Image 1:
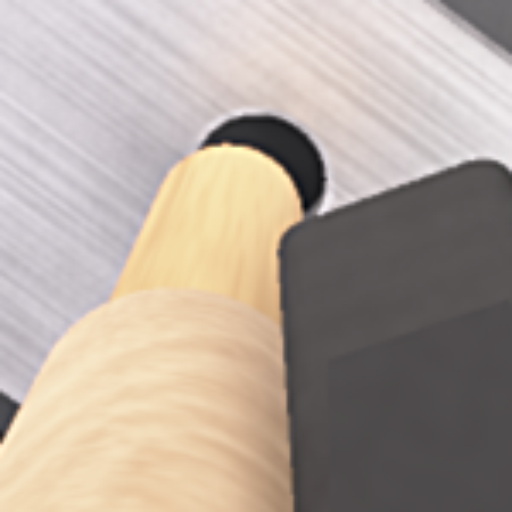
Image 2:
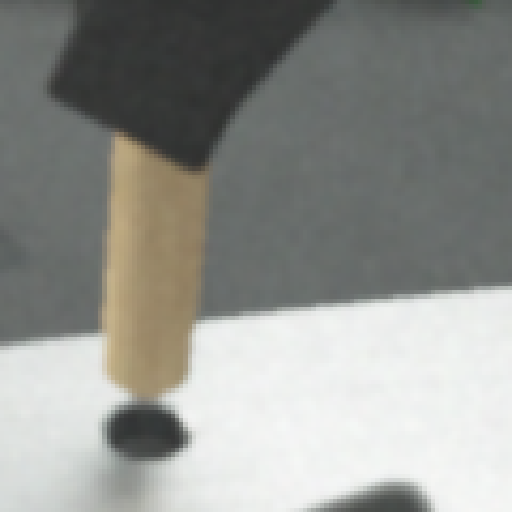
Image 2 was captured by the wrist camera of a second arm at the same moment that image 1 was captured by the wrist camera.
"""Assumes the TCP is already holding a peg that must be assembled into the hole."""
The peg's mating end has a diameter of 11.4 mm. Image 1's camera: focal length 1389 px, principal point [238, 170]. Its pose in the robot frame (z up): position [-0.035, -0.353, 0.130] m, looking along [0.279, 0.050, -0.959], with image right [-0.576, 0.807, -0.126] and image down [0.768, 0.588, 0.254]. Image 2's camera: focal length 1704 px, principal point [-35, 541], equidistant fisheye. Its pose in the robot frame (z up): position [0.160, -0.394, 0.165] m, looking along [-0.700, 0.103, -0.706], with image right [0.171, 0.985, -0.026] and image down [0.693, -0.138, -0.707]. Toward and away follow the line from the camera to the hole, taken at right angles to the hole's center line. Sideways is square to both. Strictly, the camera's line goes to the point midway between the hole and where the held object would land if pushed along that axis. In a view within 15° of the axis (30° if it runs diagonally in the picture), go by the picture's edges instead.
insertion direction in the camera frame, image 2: [0.03, 0.71, 0.71]
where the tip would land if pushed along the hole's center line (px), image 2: [142, 432]
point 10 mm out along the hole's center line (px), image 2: [151, 369]
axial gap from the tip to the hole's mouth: 9 mm

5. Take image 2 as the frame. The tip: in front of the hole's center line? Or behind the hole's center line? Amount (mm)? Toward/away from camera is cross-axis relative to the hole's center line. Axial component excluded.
in front, 1 mm

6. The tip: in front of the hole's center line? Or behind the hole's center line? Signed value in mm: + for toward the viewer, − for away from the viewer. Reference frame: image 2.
1

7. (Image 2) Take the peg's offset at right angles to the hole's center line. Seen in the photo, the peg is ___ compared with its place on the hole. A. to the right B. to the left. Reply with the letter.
B

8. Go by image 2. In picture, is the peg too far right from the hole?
No
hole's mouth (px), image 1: [257, 182]
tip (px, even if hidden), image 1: [228, 214]
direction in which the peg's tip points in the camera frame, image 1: [0.05, -0.22, 0.97]

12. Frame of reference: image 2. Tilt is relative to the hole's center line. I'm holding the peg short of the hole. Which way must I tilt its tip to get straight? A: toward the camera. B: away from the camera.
B

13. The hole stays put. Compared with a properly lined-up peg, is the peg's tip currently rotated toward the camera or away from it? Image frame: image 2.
The tip is rotated 5° toward the camera.
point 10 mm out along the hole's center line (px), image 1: [243, 216]
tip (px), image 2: [145, 377]
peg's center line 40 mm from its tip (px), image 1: [183, 413]
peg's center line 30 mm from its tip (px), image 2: [161, 170]
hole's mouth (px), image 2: [148, 428]
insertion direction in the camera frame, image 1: [0.13, -0.25, 0.96]
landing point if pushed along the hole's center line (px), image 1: [243, 182]

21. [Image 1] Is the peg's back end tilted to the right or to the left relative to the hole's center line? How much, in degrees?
right, 3°

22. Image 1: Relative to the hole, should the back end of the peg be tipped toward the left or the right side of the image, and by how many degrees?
Toward the left side, 3 degrees
